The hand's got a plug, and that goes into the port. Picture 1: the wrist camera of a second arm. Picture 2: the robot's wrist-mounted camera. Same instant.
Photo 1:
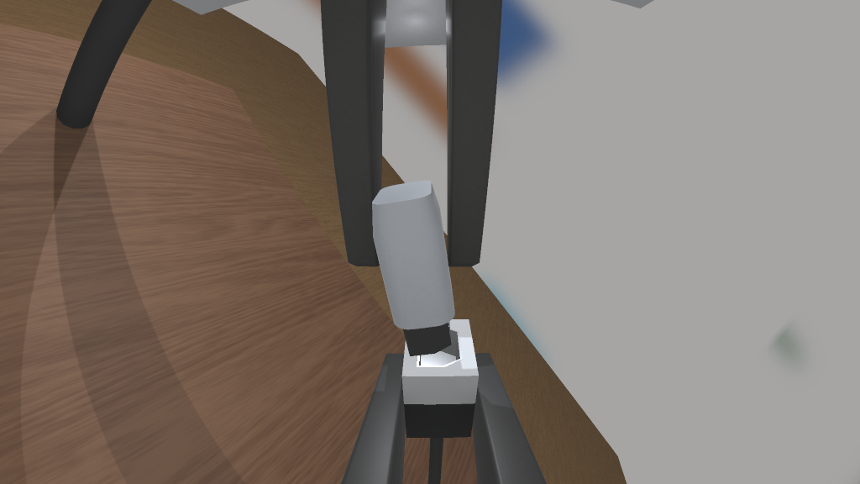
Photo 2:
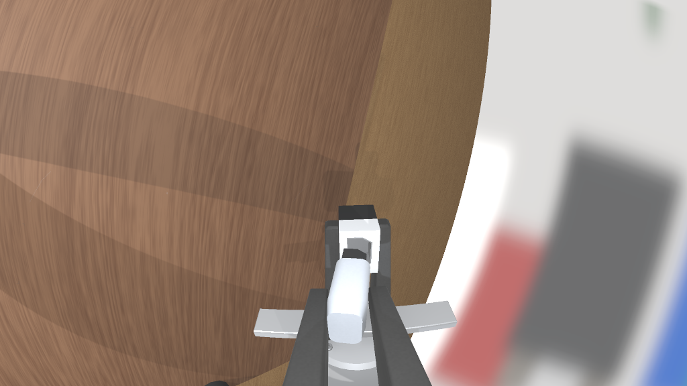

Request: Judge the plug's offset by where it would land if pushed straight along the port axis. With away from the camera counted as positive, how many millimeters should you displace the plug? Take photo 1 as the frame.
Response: 2 mm
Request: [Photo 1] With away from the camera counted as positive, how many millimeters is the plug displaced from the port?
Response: -2 mm
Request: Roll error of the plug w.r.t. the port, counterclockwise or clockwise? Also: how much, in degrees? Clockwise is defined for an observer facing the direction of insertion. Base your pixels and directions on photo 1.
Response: 0 degrees
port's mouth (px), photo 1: (439, 344)
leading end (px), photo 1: (430, 334)
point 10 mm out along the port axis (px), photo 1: (439, 311)
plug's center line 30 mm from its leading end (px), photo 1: (407, 213)
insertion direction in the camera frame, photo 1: [0.00, 0.94, 0.35]
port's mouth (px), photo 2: (359, 253)
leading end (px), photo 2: (355, 263)
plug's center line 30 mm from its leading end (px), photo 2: (346, 318)
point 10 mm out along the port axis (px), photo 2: (361, 268)
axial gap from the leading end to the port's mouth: 5 mm
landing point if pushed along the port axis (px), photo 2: (354, 256)
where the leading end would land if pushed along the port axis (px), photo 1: (430, 348)
